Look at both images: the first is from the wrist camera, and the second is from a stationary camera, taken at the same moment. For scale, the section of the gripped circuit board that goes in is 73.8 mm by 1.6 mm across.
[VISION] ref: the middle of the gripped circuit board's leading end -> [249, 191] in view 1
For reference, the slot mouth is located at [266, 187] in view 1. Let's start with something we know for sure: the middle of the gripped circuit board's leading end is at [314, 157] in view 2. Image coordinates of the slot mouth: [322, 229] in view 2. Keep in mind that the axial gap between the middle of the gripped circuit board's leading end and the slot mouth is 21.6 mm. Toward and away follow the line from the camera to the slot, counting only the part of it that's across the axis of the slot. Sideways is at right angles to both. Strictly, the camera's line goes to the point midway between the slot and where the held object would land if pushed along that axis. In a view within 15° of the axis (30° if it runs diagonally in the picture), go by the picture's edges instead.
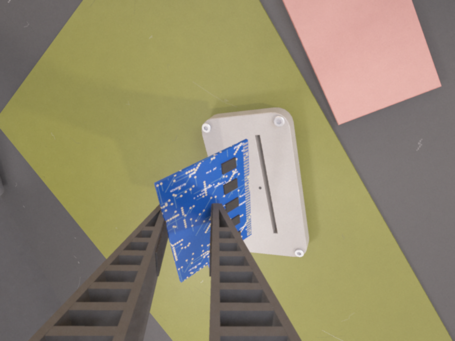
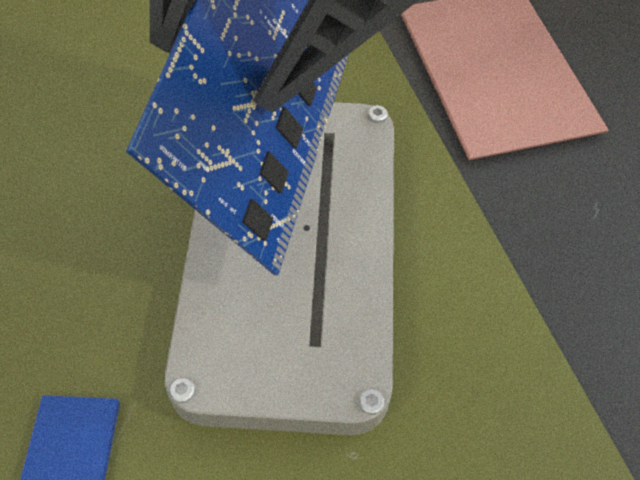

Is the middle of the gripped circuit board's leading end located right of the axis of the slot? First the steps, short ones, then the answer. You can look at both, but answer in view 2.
Leading end at [314, 157], slot at [322, 229]
Gap along the axis ≈ 21.6 mm
Pushed straight in, it lands at [313, 202]
Its miss has a component of 9.3 px left
Scale that way ≈ 3.33 px/mm
Offset = 9.3 / 3.33 = 2.8 mm
Final answer: no
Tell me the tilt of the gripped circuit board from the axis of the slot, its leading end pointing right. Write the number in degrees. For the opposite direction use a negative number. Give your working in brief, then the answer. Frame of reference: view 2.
Leading end at [314, 157]
50 mm back along its center line: [205, 33]
If it were straight, that would be at [315, 14]
The difference has a component of 111.5 px left
At about 4.45 px/mm, that's 111.5 / 4.45 = 25.1 mm
Its rear end leans asin(25.1 / 50) = 30° that way, so its leading end points right
Final answer: 30
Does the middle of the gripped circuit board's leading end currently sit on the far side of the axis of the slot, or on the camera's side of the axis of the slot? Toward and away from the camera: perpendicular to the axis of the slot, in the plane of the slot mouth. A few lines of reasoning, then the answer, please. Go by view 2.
View 2: leading end at [314, 157], slot at [322, 229]
View 1: leading end at [249, 191], slot at [266, 187]
Let g be the gap along the axis, d the offset away from view 2's camera, and s the offset to the right in view 2
s ≈ -2.8 mm
In view 2 it looks 20.0 mm out along the axis: 0.55 g + 0.84 d + 0.01 s = 20.0
In view 1 it looks 7.2 mm out along the axis: 0.57 g - 0.66 d - 0.49 s = 7.2
Solving: g = 21.5 mm, d = 9.8 mm
Final answer: far side
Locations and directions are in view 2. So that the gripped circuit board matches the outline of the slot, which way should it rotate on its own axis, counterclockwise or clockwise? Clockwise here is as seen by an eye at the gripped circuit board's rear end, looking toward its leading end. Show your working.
Across its leading end, its midline runs from [278, 270] to [345, 59]
Matched to the slot, that would run from [305, 267] to [321, 65]
So it's rolled about 14° clockwise
Final answer: counterclockwise
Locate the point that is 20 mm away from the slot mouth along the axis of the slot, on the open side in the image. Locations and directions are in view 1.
[257, 204]
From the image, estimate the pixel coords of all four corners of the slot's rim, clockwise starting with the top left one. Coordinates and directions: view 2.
[324, 132], [334, 132], [320, 346], [308, 345]
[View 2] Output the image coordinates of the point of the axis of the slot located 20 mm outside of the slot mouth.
[323, 189]
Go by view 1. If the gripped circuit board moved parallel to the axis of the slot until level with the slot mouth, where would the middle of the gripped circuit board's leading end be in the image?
[259, 175]
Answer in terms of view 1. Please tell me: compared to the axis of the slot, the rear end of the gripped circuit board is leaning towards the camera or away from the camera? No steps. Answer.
away
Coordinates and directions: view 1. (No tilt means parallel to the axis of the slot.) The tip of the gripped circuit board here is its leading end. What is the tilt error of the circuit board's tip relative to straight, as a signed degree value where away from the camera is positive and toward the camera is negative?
-19°
